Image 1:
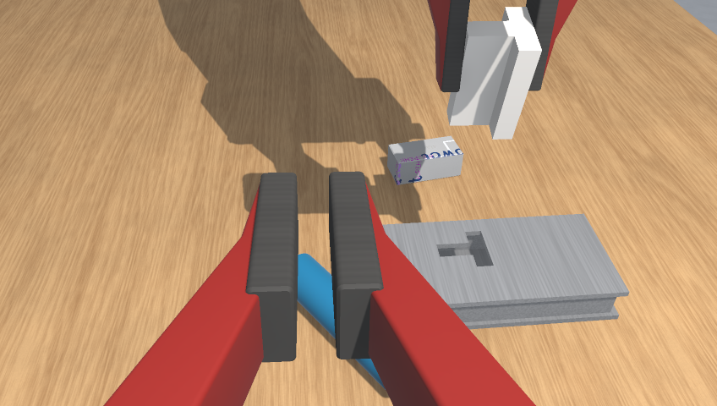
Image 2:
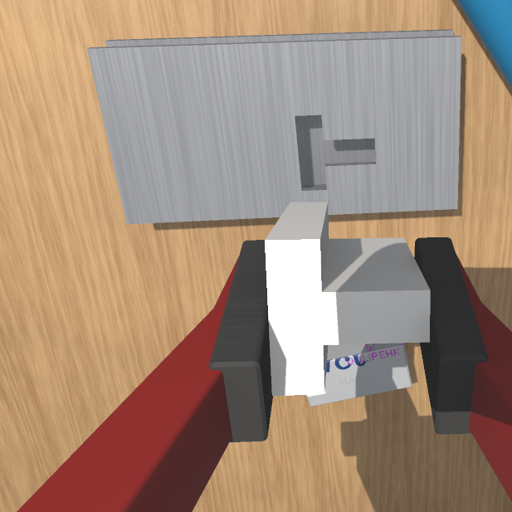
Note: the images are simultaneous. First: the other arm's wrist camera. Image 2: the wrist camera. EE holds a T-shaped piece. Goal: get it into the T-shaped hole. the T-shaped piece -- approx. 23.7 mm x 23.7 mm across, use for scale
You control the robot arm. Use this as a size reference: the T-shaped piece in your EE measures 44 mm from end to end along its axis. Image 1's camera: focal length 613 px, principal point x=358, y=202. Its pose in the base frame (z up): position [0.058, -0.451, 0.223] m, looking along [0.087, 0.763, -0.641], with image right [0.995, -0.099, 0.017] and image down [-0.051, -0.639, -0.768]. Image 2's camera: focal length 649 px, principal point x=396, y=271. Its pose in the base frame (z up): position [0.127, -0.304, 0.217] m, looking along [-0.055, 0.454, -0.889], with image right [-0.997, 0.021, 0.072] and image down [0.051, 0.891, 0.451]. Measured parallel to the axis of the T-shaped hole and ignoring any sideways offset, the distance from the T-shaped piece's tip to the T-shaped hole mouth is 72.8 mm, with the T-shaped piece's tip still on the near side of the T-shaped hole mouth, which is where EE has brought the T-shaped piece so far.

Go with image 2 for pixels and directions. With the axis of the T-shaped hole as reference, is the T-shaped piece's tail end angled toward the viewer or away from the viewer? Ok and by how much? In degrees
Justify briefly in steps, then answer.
If it were straight, the T-shaped piece would be seen about 26° from end-on
It's seen about 12° from end-on
Its tail end leans 26 - 12 = 14° toward the viewer, so its leading end points away from the viewer
=> Toward, 14°
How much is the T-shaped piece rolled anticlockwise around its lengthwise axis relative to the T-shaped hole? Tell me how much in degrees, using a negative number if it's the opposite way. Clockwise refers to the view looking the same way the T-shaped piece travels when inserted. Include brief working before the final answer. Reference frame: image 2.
Across its leading end, its midline runs from x=292, y=258 to x=403, y=256
Matched to the T-shaped hole, that would run from x=292, y=260 to x=403, y=254
So it's rolled about 2° clockwise
=> -2
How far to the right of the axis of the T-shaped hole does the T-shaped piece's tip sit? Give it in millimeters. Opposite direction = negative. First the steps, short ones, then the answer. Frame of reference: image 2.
Leading end at x=348, y=257, T-shaped hole at x=336, y=152
Gap along the axis ≈ 72.8 mm
Pushed straight in, it lands at x=347, y=156
Its miss has a component of 10.1 px to the right
Scale that way ≈ 3.21 px/mm
Offset = 10.1 / 3.21 = 3.1 mm
=> +3.1
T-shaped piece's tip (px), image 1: x=477, y=117
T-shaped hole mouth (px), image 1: x=462, y=249
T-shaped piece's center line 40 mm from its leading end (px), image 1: x=498, y=37
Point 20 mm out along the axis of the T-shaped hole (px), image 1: x=468, y=217
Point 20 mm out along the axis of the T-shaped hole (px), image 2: x=336, y=173
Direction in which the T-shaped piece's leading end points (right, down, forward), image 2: [-0.08, -0.23, 0.97]
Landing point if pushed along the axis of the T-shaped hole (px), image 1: x=455, y=247
